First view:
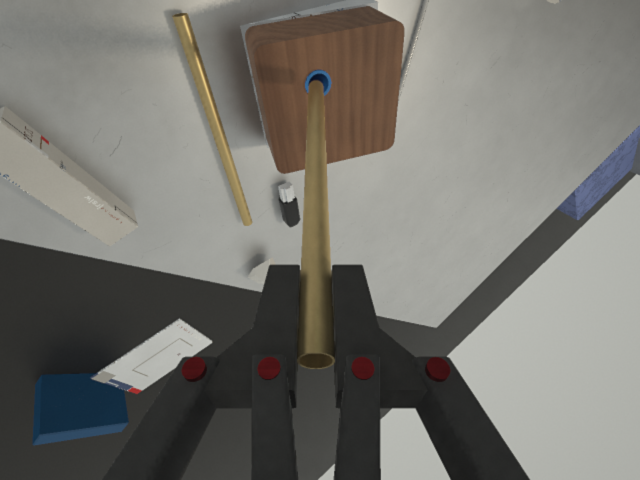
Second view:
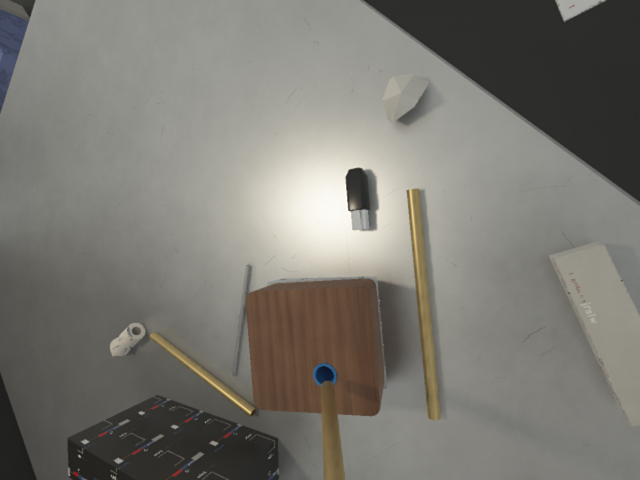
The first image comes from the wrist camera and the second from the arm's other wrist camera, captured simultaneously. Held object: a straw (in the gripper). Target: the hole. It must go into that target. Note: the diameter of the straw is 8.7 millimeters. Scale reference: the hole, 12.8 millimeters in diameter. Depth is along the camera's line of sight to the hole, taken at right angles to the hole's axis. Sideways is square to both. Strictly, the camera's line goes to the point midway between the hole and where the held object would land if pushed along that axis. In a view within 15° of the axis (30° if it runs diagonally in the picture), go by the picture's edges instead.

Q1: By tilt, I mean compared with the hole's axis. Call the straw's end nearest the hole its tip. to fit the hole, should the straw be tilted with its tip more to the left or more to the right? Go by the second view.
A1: right
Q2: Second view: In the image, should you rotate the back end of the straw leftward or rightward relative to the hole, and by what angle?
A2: Leftward, 14°
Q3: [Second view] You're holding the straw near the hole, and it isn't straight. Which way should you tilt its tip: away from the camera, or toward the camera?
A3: toward
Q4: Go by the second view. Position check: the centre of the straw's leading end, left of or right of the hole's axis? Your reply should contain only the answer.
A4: right
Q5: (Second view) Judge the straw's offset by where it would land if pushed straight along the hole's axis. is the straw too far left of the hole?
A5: no
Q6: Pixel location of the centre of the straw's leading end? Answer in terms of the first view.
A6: (315, 88)
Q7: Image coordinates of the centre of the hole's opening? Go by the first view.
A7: (318, 84)
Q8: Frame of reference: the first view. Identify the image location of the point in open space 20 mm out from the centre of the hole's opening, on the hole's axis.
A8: (328, 97)
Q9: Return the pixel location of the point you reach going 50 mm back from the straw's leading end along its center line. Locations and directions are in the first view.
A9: (315, 129)
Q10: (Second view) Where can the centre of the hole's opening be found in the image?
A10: (324, 375)
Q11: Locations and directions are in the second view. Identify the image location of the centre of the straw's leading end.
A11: (327, 387)
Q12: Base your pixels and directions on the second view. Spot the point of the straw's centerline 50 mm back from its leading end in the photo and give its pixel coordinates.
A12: (331, 435)
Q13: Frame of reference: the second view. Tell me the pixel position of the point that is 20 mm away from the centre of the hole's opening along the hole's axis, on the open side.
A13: (316, 389)
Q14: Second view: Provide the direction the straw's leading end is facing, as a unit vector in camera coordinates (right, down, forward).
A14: [0.00, 0.00, 1.00]
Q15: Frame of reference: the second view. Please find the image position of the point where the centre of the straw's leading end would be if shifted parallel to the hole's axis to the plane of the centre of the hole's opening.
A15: (331, 380)
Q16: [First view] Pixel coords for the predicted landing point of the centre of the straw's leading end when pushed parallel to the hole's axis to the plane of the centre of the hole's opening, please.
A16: (310, 81)
